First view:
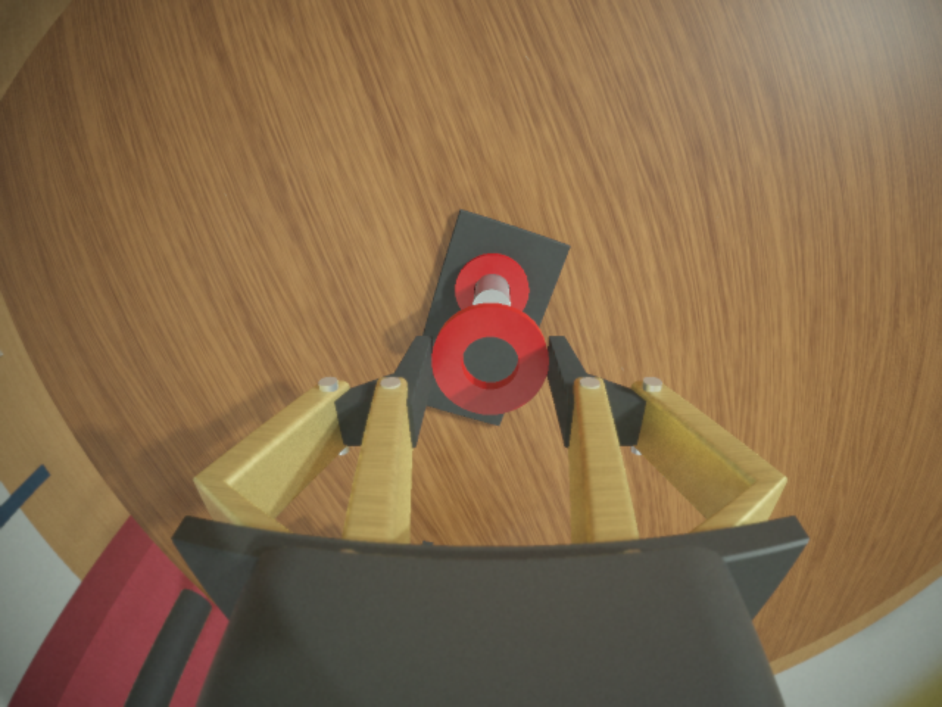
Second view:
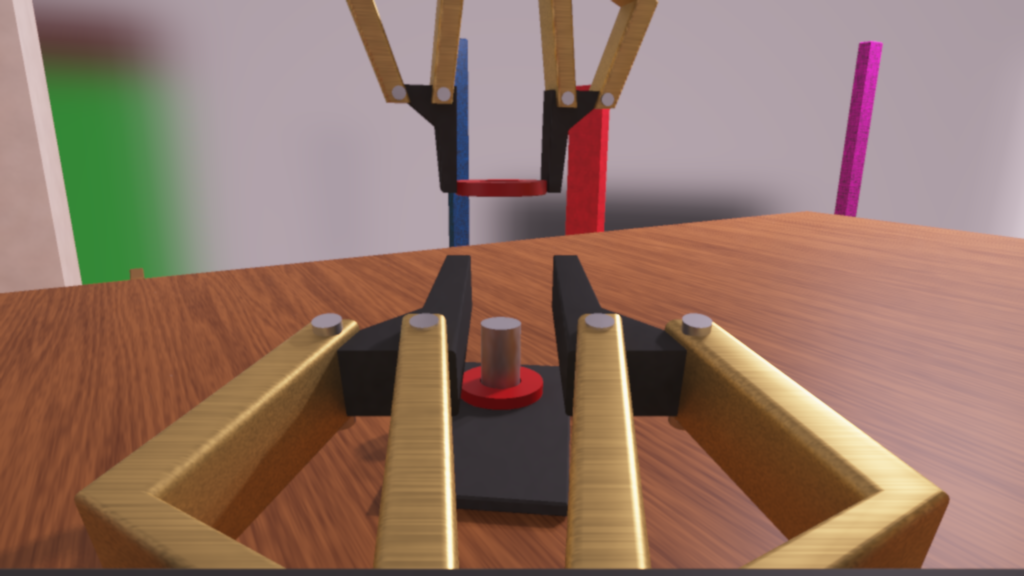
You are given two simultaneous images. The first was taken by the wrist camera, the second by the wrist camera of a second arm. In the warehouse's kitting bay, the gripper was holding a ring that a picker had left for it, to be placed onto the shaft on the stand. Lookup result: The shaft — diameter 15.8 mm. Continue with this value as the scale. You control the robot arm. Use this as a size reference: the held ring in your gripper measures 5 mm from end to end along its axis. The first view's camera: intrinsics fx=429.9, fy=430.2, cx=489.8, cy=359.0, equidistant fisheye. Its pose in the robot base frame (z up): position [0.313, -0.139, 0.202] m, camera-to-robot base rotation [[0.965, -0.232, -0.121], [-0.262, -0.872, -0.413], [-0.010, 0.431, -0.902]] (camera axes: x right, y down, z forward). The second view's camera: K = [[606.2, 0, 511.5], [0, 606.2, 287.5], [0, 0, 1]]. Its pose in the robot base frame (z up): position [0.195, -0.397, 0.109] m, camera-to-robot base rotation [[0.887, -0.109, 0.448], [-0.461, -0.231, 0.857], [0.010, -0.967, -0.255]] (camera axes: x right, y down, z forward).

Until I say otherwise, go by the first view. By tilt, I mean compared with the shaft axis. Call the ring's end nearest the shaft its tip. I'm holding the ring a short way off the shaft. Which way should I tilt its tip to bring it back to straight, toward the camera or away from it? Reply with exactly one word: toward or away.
toward
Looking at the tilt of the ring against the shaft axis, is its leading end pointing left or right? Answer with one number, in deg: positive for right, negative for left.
0.2
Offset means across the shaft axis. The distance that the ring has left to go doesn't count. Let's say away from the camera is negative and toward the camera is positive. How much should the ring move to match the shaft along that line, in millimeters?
-1 mm
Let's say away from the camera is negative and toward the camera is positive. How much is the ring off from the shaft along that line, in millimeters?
+1 mm
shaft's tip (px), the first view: [491, 308]
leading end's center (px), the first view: [490, 357]
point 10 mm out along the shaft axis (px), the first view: [491, 316]
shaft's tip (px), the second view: [500, 323]
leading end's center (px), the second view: [500, 194]
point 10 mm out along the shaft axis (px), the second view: [501, 298]
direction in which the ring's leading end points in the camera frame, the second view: [0.00, 0.98, 0.21]
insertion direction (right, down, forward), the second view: [-0.01, 0.97, 0.25]
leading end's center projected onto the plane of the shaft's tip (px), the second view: [500, 321]
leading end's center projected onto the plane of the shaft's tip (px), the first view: [491, 304]
